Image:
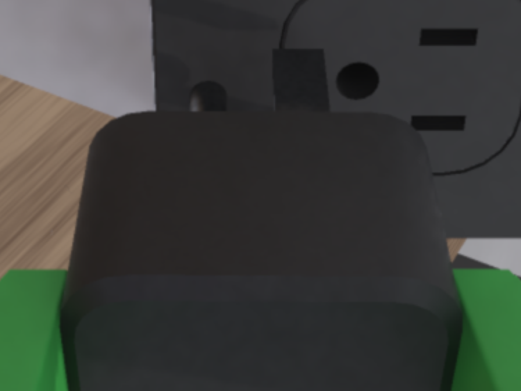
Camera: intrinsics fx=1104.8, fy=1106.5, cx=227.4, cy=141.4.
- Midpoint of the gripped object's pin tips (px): [255, 94]
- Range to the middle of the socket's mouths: 14.4 cm
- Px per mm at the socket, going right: 7.9
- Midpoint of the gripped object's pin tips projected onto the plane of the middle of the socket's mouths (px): [254, 82]
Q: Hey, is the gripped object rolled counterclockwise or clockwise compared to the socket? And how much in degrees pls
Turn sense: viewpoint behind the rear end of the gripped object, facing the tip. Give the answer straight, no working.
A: 0°
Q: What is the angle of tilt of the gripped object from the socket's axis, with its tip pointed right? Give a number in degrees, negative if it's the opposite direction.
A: 1
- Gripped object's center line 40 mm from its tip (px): [259, 332]
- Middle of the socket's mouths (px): [403, 81]
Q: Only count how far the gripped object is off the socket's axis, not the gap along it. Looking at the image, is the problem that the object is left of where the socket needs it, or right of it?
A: It's left of it.
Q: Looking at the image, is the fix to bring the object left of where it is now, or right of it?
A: The fix is to bring it right.
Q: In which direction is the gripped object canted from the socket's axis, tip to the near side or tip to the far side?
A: Near side
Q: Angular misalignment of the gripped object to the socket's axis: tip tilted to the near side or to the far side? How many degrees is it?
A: Near side, 5°
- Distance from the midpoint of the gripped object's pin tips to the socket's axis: 19.1 mm
